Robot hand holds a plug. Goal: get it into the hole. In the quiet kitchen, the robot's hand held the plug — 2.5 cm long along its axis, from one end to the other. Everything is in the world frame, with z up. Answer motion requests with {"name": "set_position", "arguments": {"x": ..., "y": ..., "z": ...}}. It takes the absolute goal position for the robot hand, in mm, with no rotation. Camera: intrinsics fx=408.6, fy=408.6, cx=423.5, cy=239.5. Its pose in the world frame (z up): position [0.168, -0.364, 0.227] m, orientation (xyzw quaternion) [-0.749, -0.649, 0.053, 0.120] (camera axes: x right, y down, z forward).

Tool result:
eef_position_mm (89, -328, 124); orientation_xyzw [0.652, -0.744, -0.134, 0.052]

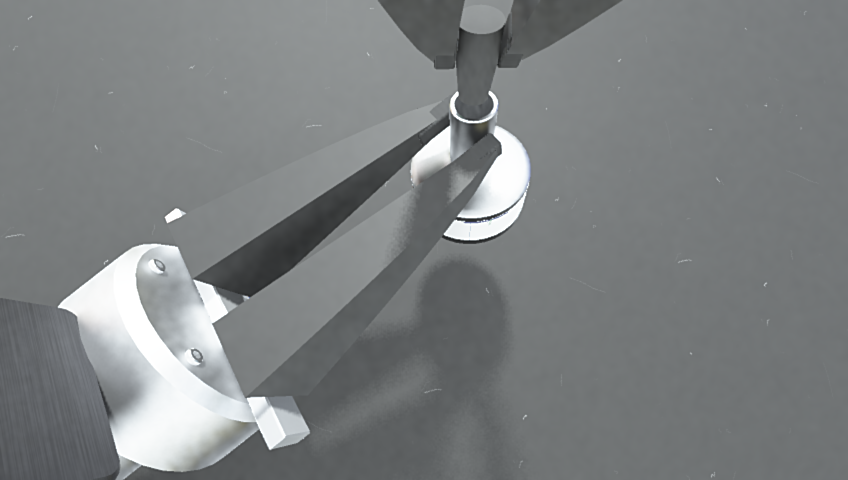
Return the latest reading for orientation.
[0.652, -0.744, -0.134, 0.052]
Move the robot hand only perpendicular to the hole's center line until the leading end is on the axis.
{"name": "set_position", "arguments": {"x": 91, "y": -328, "z": 124}}
